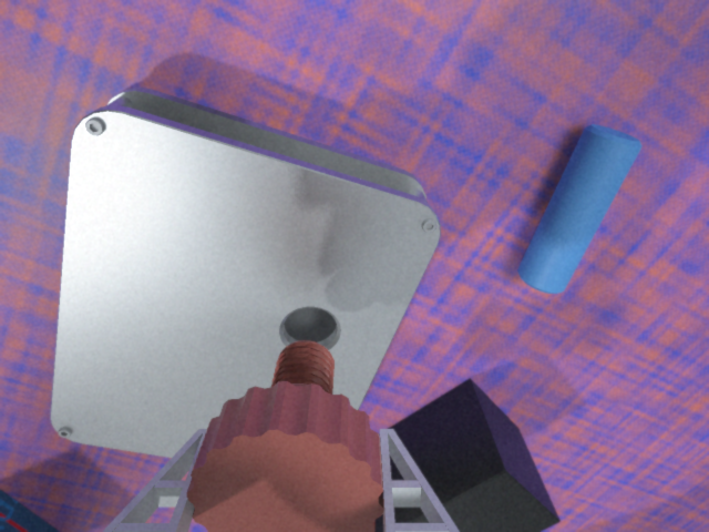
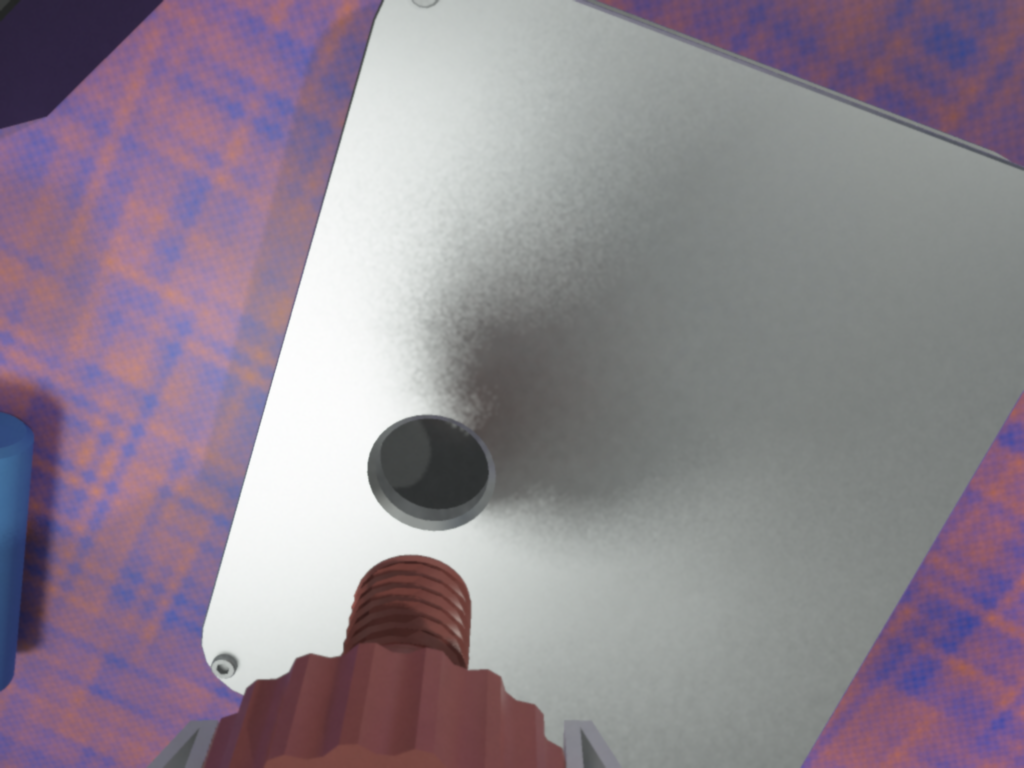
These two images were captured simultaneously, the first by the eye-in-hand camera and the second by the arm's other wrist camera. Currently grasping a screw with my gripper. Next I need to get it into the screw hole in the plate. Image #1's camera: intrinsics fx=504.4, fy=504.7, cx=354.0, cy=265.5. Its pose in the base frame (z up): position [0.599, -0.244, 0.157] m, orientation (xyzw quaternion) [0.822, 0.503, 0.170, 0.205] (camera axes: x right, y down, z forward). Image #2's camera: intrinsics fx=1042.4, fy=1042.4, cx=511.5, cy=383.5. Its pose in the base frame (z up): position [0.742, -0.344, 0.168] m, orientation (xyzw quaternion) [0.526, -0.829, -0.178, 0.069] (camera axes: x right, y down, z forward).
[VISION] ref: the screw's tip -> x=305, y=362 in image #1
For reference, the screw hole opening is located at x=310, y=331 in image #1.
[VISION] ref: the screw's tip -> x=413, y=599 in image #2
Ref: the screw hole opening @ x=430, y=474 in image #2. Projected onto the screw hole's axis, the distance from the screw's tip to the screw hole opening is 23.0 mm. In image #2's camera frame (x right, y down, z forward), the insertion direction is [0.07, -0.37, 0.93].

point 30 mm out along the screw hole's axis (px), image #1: x=310, y=400
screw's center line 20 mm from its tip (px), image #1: x=298, y=414
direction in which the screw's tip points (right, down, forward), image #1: [0.00, -0.44, 0.90]
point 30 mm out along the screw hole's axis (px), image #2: x=396, y=581
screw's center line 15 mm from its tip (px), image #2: x=403, y=677
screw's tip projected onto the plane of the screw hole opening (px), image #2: x=437, y=516
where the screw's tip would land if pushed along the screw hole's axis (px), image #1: x=306, y=313
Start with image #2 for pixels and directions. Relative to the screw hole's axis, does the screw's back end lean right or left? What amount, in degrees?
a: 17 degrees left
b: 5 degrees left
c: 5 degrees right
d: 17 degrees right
c
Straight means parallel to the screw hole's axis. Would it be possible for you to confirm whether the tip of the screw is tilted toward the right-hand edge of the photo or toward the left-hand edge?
It is tilted toward the left-hand edge.
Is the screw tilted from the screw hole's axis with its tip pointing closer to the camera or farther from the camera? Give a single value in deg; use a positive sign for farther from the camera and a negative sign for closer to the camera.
-3
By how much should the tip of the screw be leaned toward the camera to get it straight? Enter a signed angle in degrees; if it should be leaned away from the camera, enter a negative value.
-3°
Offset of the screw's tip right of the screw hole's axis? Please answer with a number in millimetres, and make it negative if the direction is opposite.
+3
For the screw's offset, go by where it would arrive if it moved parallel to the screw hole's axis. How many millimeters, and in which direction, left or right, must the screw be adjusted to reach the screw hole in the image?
3 mm, left
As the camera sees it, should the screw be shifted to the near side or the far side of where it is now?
the near side
